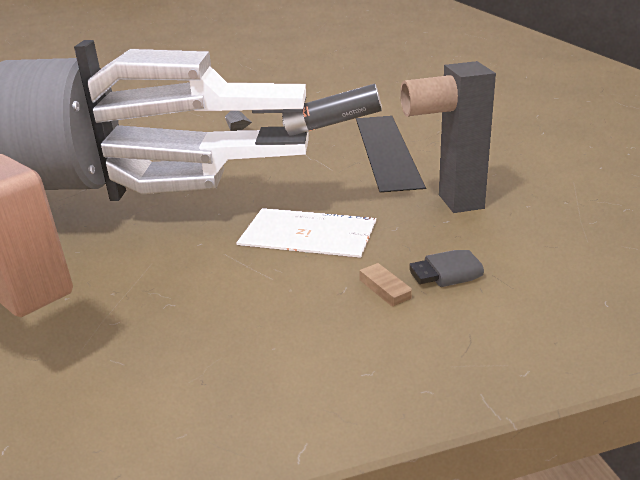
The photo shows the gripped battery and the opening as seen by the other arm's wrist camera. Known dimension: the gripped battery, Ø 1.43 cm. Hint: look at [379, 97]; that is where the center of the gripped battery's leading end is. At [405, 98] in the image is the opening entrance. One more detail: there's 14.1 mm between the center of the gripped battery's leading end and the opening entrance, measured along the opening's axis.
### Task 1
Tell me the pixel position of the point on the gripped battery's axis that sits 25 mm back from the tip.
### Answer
[331, 110]
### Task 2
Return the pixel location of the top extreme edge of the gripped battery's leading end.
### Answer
[375, 83]
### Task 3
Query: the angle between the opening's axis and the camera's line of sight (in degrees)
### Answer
73.2
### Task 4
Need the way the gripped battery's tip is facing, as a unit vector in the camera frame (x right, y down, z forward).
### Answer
[0.95, -0.23, -0.19]
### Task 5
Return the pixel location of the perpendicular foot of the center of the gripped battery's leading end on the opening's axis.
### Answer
[378, 101]
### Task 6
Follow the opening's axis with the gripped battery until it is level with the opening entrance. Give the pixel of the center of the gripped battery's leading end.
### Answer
[405, 93]
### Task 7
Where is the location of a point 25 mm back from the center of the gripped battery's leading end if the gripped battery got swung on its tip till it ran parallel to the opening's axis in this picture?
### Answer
[330, 102]
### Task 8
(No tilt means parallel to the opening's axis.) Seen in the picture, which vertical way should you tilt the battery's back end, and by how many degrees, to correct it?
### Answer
Up, 8.7°
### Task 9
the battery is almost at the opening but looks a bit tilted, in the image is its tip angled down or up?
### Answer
its tip is angled up.
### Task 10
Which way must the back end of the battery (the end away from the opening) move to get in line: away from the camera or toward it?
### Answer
Toward it
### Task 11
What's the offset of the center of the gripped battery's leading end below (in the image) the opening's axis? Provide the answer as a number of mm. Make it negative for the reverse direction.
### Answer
-2.3
